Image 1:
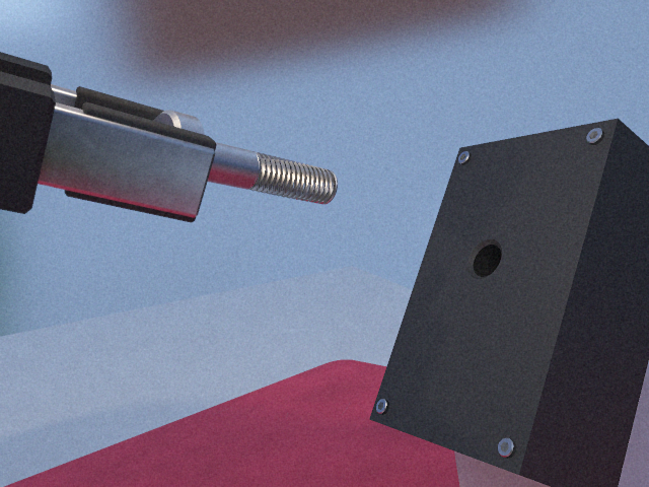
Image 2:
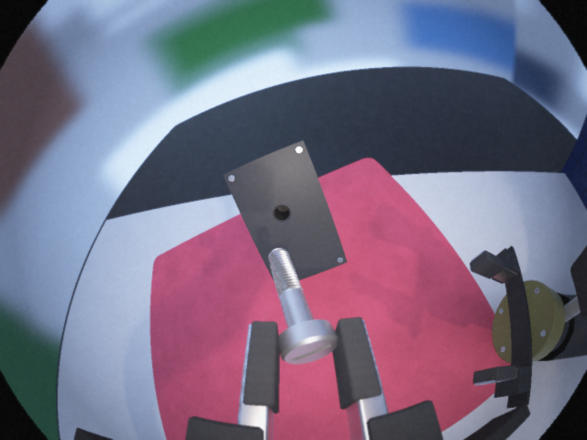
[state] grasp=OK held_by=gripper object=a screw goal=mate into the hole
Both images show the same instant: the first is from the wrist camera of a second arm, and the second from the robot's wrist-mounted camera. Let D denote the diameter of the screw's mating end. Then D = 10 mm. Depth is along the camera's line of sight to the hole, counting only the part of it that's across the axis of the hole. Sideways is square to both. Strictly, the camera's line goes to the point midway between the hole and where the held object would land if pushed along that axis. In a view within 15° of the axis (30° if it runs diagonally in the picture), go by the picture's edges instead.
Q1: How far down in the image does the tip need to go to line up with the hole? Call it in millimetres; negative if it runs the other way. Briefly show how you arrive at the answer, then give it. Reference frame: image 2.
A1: Tip at (278, 255), hole at (281, 213)
Gap along the axis ≈ 62.3 mm
Pushed straight in, it lands at (282, 220)
Its miss has a component of 6.9 px down in the image
Scale that way ≈ 1.27 px/mm
Offset = 6.9 / 1.27 = 5.4 mm
So: -5.4
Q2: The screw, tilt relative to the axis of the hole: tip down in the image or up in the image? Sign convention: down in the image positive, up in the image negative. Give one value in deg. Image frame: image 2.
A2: -13
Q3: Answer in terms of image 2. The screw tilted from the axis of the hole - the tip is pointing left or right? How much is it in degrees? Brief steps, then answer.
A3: Tip at (278, 255)
50 mm back along its center line: (310, 351)
If it were straight, that would be at (270, 334)
The difference has a component of 40.3 px right
At about 3.48 px/mm, that's 40.3 / 3.48 = 11.6 mm
Its rear end leans asin(11.6 / 50) = 13° that way, so its tip points left
So: left, 13°
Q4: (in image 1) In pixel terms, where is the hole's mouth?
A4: (484, 259)
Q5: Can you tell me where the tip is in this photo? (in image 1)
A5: (326, 187)
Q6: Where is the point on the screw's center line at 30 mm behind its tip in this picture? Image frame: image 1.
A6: (235, 167)
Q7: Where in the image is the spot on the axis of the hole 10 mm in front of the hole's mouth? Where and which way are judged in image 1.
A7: (463, 246)
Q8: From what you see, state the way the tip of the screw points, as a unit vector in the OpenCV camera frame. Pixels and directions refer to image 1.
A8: [0.77, 0.11, 0.63]
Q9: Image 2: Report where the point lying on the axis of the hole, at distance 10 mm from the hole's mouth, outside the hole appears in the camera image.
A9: (281, 217)
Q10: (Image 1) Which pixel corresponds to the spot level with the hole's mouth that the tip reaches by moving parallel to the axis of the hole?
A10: (475, 273)
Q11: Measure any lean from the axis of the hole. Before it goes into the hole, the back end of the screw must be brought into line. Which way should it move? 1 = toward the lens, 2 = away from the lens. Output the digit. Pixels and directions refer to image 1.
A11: 2
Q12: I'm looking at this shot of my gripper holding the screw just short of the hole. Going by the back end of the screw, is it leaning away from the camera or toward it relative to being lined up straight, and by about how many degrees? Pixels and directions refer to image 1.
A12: Toward the camera, 14°
